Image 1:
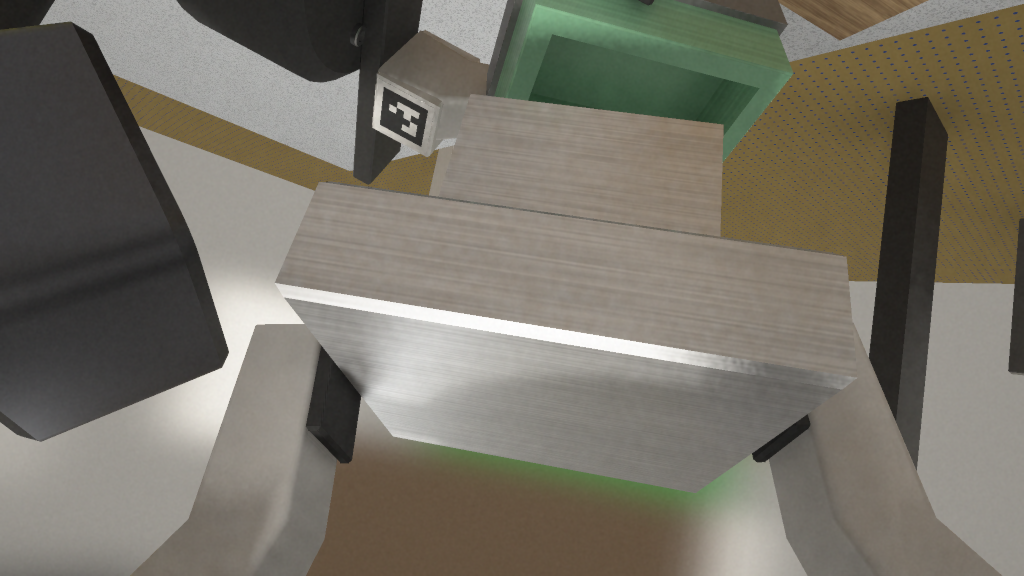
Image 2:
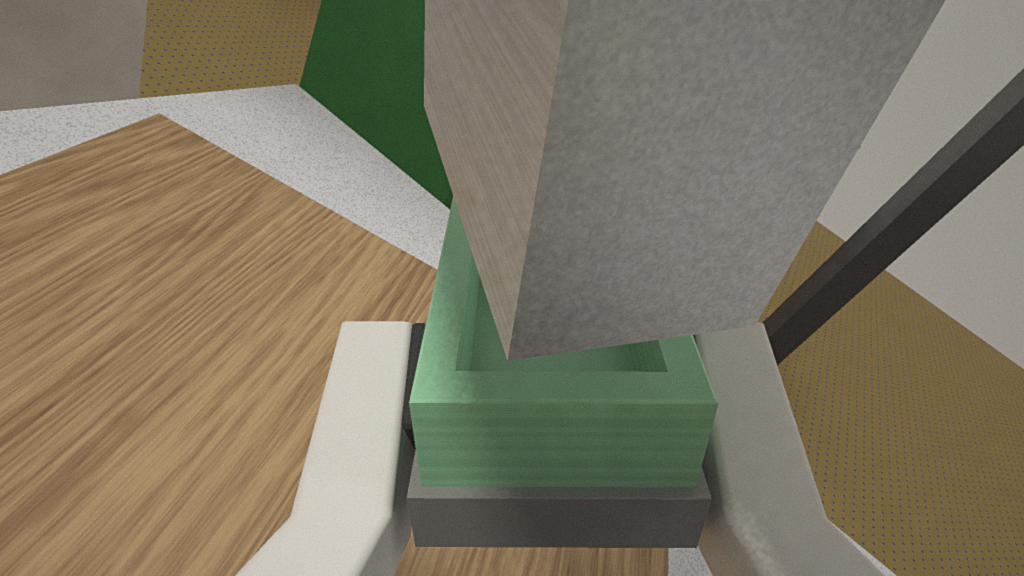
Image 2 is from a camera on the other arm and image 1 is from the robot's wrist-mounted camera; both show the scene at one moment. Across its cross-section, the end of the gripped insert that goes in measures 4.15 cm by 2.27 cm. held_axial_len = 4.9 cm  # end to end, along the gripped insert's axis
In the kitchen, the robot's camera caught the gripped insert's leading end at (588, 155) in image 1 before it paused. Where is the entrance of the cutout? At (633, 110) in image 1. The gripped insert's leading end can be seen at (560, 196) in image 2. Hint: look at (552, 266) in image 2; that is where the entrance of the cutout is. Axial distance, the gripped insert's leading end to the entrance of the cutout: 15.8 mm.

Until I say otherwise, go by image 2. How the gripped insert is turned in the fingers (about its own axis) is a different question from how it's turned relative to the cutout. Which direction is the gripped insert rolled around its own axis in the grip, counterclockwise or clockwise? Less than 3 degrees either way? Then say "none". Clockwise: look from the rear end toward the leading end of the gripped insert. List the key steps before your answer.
Across its leading end, its midline runs from (455, 203) to (655, 190)
Square in the fingers, that would run from (455, 202) to (655, 191)
So it's rolled about 1° counterclockwise
Answer: none

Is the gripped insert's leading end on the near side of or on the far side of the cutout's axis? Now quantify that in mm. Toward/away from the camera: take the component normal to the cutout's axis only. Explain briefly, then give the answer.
Image 2: leading end at (560, 196), cutout at (552, 266)
Image 1: leading end at (588, 155), cutout at (633, 110)
Let g be the gap along the axis, d the offset away from image 2's camera, and s the offset to the right in image 2
s ≈ 0.6 mm
In image 2 it looks 7.5 mm out along the axis: 0.84 g + 0.54 d = 7.5
In image 1 it looks -9.0 mm across the axis (right is positive): 0.82 d - 0.58 s = -9.0
Solving: g = 15.7 mm, d = -10.6 mm
Answer: near side, 10.6 mm

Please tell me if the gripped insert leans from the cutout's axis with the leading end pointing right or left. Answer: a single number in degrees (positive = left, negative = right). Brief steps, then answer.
Leading end at (560, 196)
10 mm back along its center line: (578, 110)
If it were straight, that would be at (564, 103)
The difference has a component of 13.6 px right
At about 10.43 px/mm, that's 13.6 / 10.43 = 1.3 mm
Its rear end leans asin(1.3 / 10) = 7° that way, so its leading end points left
Answer: +7

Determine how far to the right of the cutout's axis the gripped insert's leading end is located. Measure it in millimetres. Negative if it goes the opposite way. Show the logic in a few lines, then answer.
Leading end at (560, 196), cutout at (552, 266)
Gap along the axis ≈ 15.8 mm
Pushed straight in, it lands at (555, 314)
Its miss has a component of 4.4 px right
Scale that way ≈ 7.73 px/mm
Offset = 4.4 / 7.73 = 0.6 mm
Answer: +0.6

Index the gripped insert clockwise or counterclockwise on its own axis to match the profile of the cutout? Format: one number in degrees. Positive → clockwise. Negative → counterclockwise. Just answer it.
+16

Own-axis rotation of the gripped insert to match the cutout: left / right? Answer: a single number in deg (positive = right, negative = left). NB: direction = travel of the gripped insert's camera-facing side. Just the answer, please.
-16

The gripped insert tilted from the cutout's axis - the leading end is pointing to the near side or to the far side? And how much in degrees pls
far side, 8 degrees

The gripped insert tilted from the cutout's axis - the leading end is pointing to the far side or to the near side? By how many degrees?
far side, 8 degrees
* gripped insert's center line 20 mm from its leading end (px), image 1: (572, 248)
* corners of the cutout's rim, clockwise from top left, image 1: (552, 34), (759, 88), (697, 170), (517, 130)
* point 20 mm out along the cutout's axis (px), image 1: (644, 185)
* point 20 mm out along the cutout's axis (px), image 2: (558, 123)
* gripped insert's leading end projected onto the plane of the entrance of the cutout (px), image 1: (583, 97)
